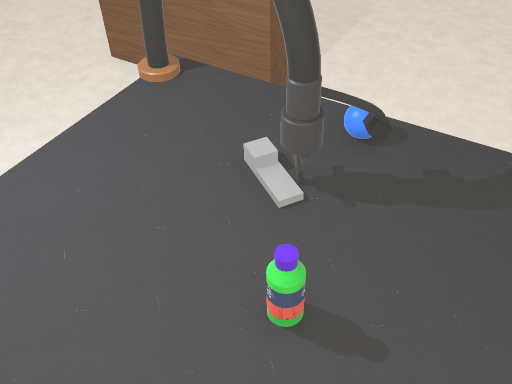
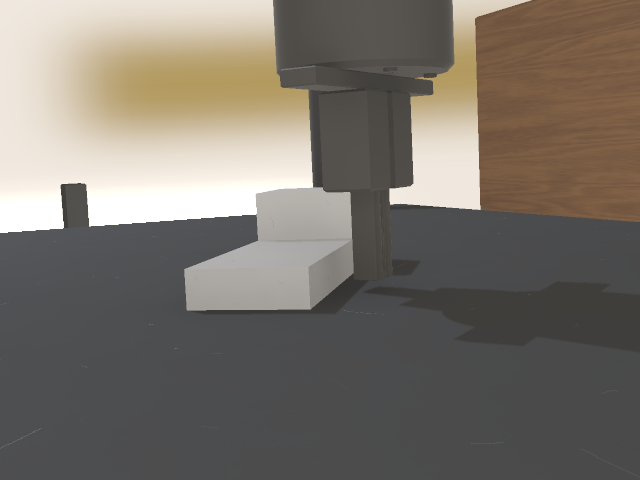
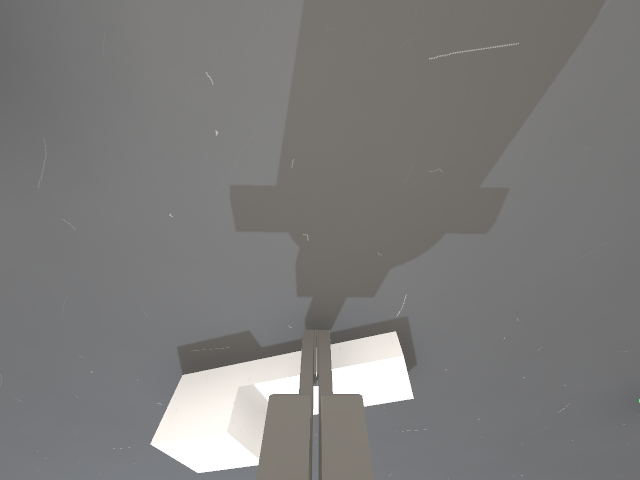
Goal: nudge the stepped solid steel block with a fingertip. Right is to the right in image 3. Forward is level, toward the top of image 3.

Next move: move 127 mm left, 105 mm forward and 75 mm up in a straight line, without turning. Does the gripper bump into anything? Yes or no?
No
